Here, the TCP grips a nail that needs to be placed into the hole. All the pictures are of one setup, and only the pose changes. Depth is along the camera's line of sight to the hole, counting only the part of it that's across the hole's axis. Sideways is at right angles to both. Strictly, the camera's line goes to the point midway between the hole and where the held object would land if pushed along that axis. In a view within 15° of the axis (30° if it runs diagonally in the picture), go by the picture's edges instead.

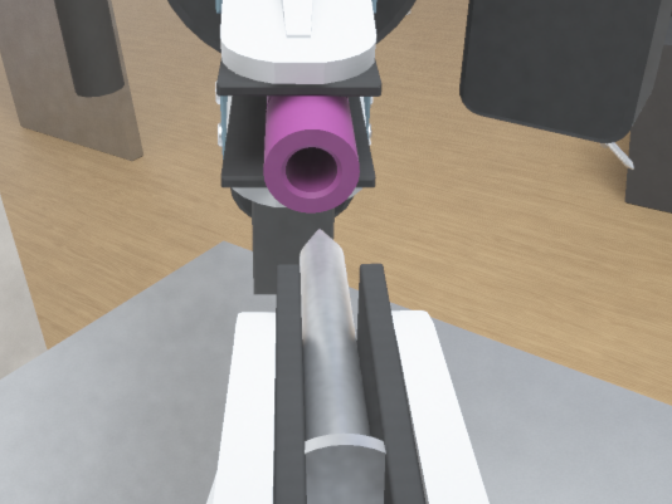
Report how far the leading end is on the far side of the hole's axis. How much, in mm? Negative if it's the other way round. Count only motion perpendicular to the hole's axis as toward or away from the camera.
+2
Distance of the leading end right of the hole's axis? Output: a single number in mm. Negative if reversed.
0
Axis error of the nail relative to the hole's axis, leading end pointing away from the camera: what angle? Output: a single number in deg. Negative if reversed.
+10.4
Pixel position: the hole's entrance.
(311,172)
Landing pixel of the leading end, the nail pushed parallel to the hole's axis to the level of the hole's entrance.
(316,190)

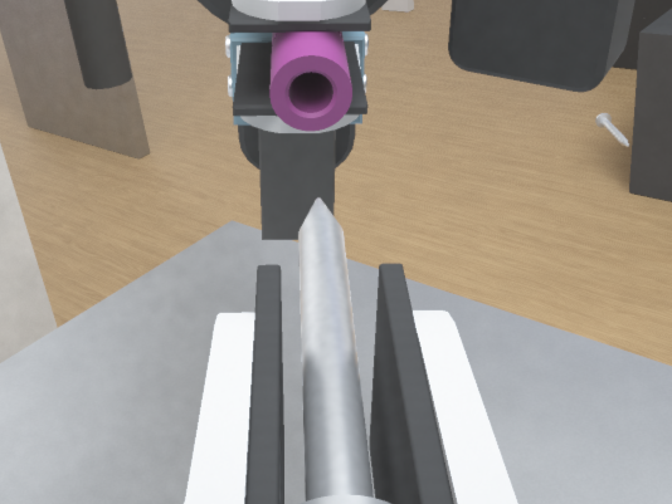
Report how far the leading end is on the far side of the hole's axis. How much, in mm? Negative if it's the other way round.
0
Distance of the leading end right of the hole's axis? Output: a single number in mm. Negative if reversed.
0
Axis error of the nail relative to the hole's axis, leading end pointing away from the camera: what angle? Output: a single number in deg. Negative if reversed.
0.0
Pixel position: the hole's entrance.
(311,94)
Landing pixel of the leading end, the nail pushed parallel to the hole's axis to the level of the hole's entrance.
(311,94)

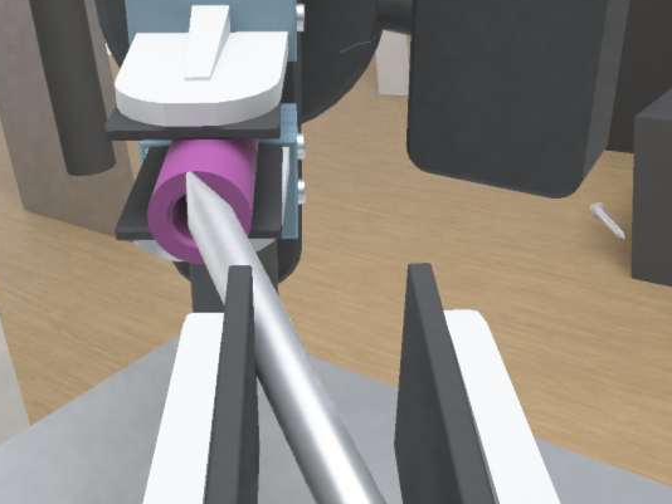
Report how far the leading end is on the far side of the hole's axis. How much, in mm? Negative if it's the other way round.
-6
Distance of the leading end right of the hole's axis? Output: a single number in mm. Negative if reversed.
-2
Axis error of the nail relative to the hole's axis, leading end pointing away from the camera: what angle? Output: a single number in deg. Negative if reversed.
-13.0
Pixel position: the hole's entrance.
(199,218)
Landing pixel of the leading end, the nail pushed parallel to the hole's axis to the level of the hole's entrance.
(193,159)

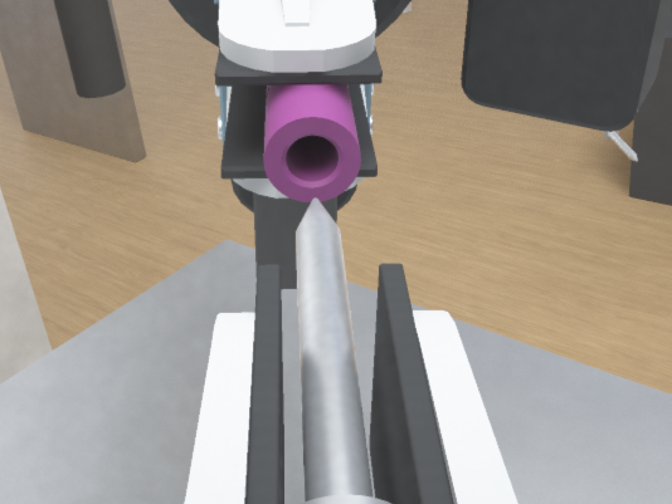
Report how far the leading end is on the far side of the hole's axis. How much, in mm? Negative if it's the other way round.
0
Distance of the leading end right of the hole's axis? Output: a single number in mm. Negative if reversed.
0
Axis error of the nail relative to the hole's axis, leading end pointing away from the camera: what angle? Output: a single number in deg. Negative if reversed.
0.0
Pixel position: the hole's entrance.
(312,161)
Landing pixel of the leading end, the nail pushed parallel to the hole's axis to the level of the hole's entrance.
(312,161)

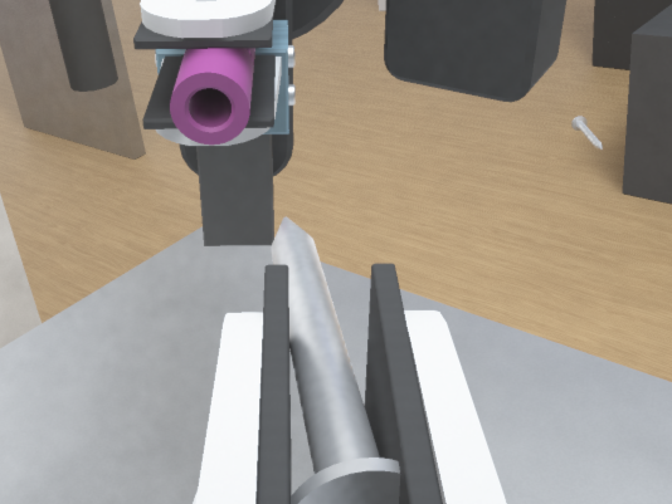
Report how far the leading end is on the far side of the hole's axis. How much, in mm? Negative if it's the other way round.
-2
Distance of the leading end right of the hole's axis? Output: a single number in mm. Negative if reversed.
+10
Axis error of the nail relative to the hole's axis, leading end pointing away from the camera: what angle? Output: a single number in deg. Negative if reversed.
+6.8
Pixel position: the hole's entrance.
(209,109)
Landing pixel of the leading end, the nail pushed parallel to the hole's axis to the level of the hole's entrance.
(285,102)

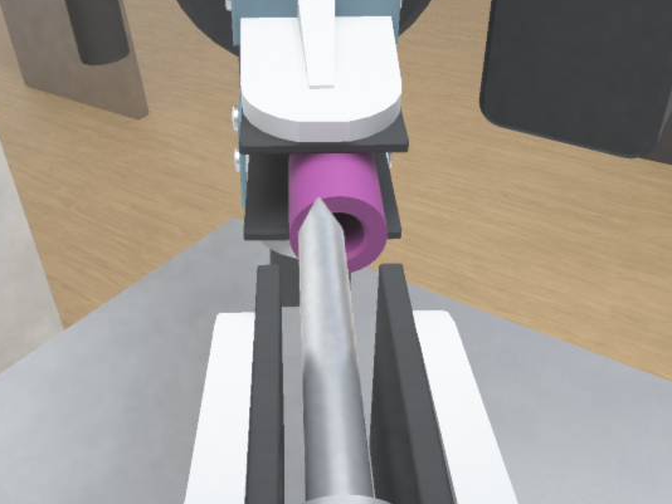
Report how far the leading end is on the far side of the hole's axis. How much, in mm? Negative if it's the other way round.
-7
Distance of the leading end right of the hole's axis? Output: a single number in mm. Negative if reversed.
-2
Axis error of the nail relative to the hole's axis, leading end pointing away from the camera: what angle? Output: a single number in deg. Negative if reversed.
+3.3
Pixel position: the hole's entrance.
(338,236)
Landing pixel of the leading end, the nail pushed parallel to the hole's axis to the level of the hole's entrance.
(317,184)

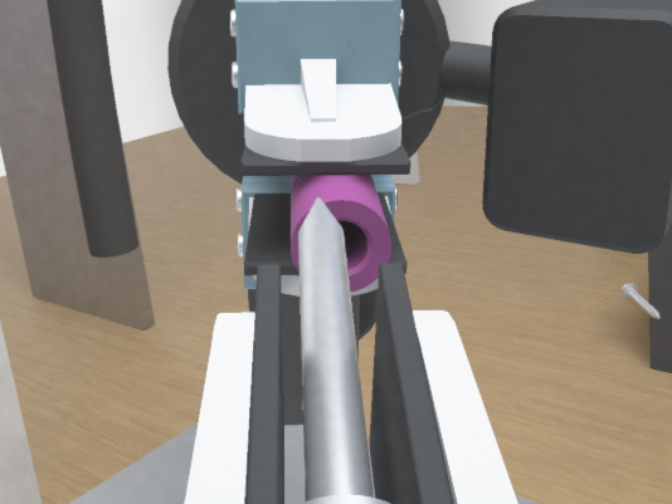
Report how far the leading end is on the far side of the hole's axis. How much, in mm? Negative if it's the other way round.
-6
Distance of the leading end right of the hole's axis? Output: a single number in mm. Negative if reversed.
-2
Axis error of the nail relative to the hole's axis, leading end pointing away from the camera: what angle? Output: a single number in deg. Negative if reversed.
-12.1
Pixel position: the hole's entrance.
(341,247)
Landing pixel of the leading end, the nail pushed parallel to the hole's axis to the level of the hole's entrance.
(317,193)

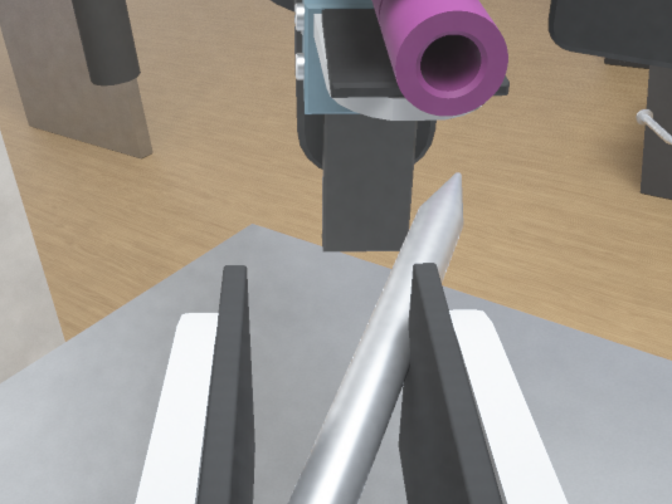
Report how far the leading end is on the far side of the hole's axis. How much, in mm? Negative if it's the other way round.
+9
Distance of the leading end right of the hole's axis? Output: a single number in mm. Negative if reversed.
-3
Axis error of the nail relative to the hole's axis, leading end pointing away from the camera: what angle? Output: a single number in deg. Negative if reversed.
-0.9
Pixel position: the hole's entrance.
(451,65)
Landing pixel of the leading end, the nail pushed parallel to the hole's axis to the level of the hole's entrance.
(449,151)
